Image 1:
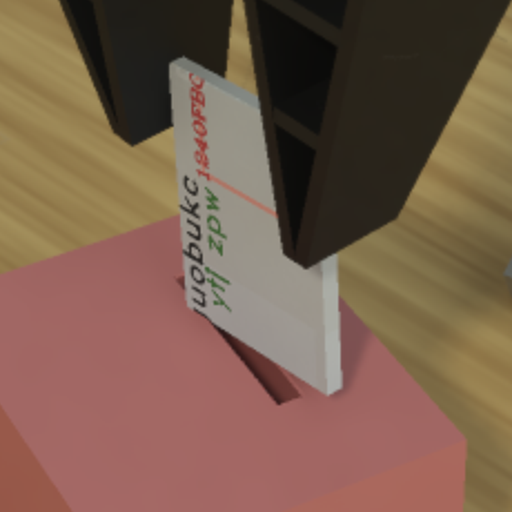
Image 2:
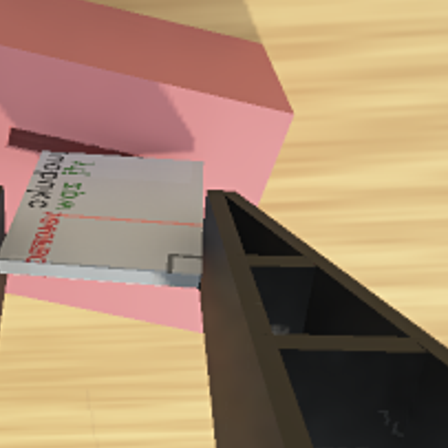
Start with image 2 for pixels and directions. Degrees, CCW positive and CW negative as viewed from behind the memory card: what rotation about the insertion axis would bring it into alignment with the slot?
-13°
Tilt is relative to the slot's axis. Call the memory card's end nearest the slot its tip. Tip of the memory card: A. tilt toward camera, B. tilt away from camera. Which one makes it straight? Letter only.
A
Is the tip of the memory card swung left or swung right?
It's swung right.
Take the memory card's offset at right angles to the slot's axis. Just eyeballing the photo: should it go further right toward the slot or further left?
It should go further left.
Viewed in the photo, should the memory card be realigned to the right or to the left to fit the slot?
Left
